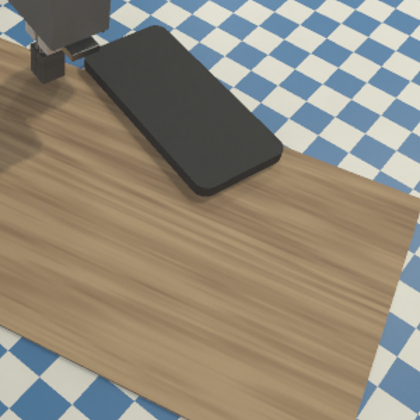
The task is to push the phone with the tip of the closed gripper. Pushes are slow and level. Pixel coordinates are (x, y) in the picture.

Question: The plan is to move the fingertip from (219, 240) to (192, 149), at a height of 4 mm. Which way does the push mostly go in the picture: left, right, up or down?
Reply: up

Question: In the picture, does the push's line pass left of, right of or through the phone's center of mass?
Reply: Through it

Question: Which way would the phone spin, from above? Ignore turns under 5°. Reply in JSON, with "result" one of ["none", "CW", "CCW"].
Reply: {"result": "none"}
